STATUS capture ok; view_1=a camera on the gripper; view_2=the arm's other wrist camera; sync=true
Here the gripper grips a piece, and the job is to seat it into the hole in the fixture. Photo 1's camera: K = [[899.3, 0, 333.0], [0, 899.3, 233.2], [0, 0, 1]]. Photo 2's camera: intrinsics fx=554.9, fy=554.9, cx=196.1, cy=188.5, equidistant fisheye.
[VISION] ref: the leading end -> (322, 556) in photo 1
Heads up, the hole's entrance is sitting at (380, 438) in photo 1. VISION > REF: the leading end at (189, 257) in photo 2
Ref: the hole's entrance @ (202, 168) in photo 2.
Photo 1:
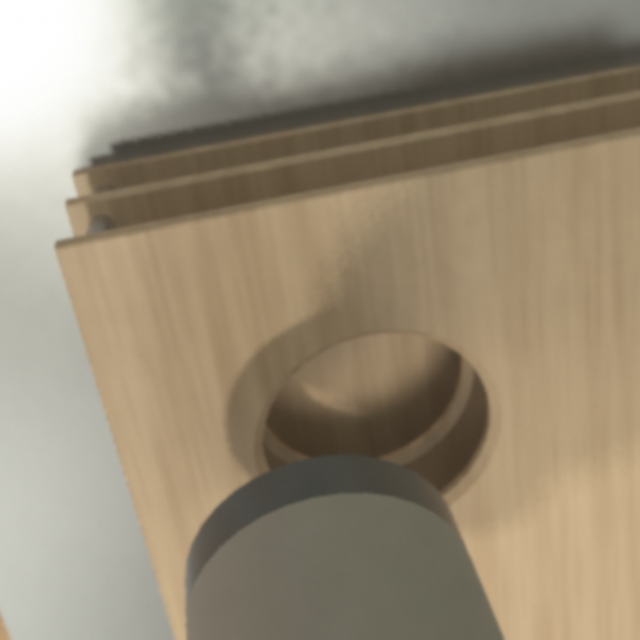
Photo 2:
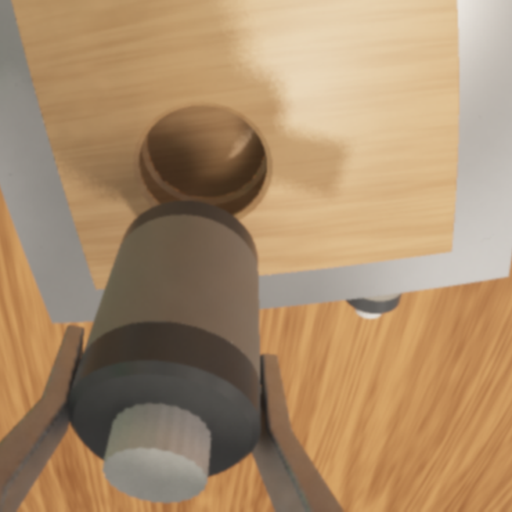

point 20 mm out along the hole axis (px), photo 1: (404, 507)
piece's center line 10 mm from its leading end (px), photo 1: (333, 605)
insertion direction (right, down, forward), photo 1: [-0.17, -0.42, 0.89]
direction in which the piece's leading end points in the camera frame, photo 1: [-0.17, -0.42, 0.89]
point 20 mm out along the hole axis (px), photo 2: (198, 195)
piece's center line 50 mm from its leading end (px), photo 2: (171, 369)
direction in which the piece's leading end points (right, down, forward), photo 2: [0.08, -0.47, 0.88]
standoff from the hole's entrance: 31.8 mm
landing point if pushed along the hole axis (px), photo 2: (196, 208)
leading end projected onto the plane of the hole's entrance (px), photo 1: (296, 436)
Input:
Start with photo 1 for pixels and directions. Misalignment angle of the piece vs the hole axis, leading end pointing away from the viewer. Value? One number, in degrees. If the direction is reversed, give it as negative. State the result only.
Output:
0
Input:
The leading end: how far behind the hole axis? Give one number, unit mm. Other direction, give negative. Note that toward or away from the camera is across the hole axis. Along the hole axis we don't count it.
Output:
-6.3
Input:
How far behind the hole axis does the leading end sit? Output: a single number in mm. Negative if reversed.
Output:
-6.3
